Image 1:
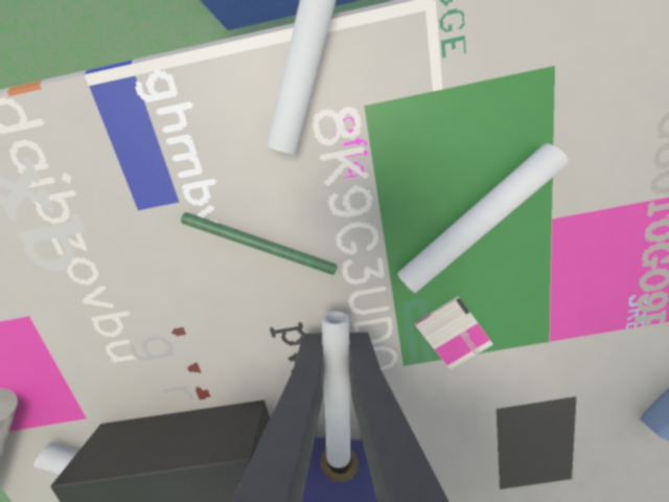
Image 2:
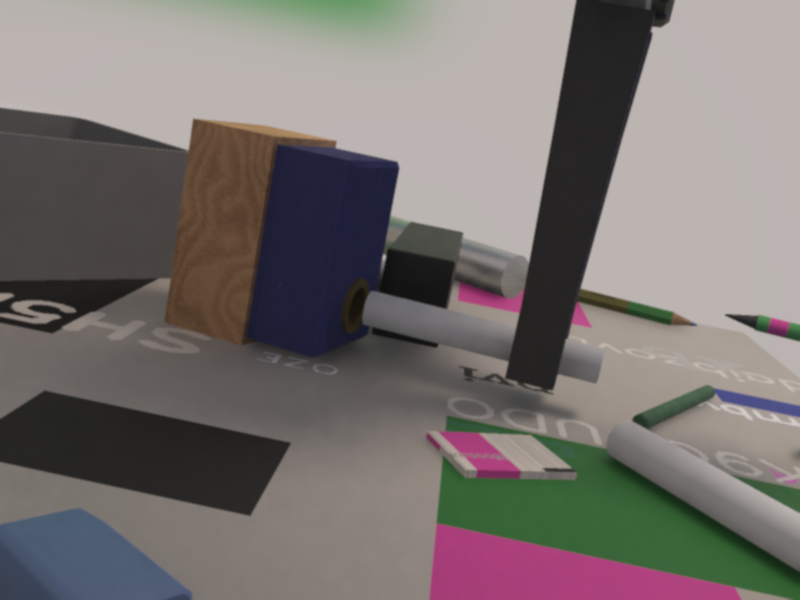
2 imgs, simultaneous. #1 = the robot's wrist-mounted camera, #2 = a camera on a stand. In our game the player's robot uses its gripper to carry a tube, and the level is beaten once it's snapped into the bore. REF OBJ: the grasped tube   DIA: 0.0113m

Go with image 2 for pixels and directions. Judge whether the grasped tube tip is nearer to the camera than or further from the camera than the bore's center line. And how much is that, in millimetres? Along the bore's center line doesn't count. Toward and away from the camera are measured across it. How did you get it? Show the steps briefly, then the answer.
Image 2: leading end at [368, 307], bore at [357, 306]
Image 1: leading end at [338, 456], bore at [339, 460]
Let g be the gap along the axis, d the offset away from image 2's camera, and s the offset downward in image 2
s ≈ -0.5 mm
In image 2 it looks 3.5 mm out along the axis: 0.93 g + 0.36 d = 3.5
In image 1 it looks -0.9 mm across the axis (right is positive): -1.0 d + 0.06 s = -0.9
Solving: g = 3.4 mm, d = 0.9 mm
Answer: 0.9 mm further

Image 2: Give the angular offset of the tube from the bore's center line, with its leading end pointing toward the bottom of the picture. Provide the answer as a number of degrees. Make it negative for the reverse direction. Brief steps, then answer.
Leading end at [368, 307]
50 mm back along its center line: [518, 345]
If it were straight, that would be at [514, 348]
The difference has a component of 3.9 px toward the top of the picture
At about 3.21 px/mm, that's 3.9 / 3.21 = 1.2 mm
Its back end leans asin(1.2 / 50) = 1° that way, so its leading end points toward the bottom of the picture
Answer: 1

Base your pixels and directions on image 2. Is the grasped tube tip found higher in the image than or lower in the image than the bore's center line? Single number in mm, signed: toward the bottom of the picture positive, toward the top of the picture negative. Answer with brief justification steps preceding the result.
Leading end at [368, 307], bore at [357, 306]
Gap along the axis ≈ 3.5 mm
Pushed straight in, it lands at [358, 305]
Its miss has a component of 1.6 px toward the top of the picture
Scale that way ≈ 3.06 px/mm
Offset = 1.6 / 3.06 = 0.5 mm
Answer: -0.5

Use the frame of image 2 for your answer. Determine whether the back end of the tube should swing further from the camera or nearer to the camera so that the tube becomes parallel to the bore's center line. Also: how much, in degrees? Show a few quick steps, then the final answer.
If it were straight, the tube would be seen about 69° from end-on
It's seen about 76° from end-on
Its back end leans 76 - 69 = 7° further from the camera, so its leading end points nearer to the camera
Answer: 7° nearer
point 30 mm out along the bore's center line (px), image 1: [346, 413]
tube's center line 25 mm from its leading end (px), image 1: [337, 415]
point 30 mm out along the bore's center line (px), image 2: [442, 330]
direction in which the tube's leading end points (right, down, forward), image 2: [-0.95, -0.24, 0.21]
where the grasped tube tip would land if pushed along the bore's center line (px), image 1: [337, 461]
